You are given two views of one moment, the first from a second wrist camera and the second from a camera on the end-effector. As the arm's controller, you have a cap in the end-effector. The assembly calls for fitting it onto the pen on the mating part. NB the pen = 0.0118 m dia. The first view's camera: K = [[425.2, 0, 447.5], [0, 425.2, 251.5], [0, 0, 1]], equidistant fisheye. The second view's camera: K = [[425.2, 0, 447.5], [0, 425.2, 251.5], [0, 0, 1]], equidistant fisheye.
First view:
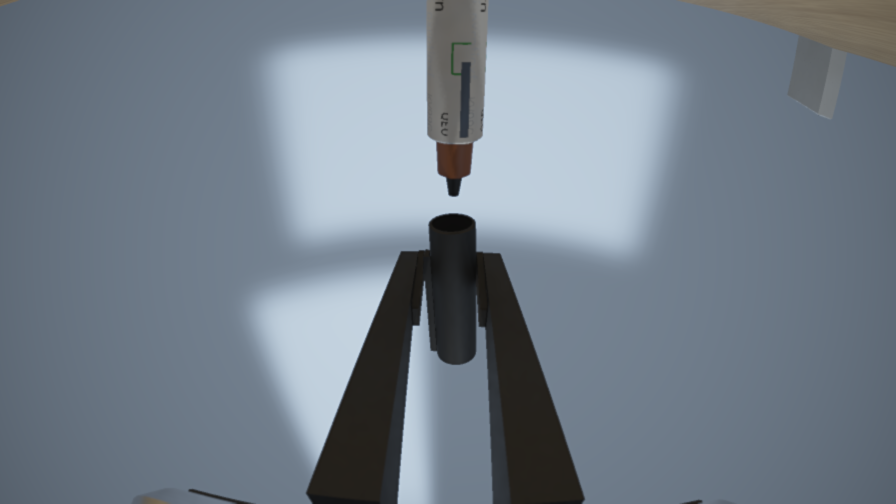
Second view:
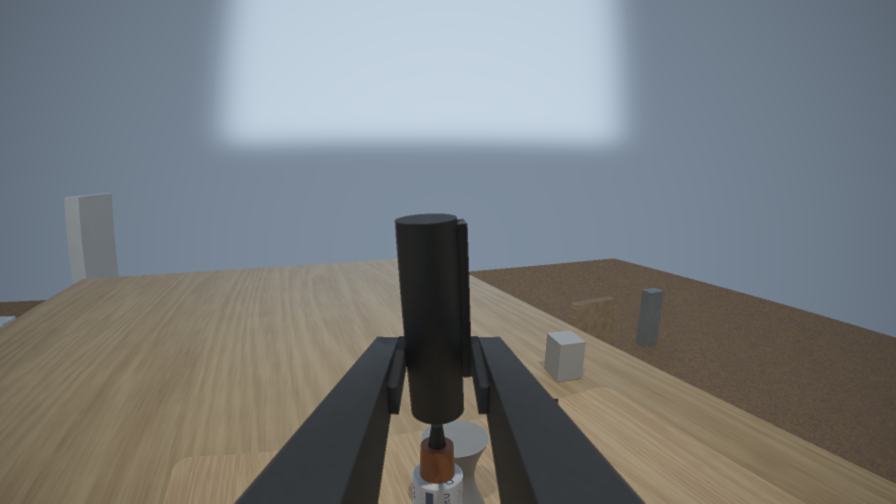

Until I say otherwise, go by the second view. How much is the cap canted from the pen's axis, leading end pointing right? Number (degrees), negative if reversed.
3

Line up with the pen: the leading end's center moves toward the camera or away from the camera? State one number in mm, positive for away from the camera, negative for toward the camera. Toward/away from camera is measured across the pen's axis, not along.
4.3

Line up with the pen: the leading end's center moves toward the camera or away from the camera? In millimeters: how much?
4.3 mm away

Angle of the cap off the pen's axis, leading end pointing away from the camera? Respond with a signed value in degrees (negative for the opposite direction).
4

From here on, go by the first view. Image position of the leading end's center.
[452, 222]

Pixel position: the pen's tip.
[453, 194]

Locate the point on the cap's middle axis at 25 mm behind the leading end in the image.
[454, 286]

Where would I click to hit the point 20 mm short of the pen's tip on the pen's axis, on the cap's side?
[452, 246]

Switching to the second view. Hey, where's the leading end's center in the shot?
[437, 409]

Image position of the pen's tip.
[436, 424]

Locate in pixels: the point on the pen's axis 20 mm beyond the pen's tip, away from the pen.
[436, 367]

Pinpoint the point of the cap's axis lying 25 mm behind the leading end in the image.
[432, 334]

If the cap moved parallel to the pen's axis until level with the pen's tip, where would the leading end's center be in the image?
[437, 431]

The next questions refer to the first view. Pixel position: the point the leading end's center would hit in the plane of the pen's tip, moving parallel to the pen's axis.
[452, 200]

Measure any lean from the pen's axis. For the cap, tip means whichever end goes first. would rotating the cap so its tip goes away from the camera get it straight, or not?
no

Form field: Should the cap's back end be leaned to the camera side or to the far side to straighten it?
The back end should be leaned 4° to the far side.
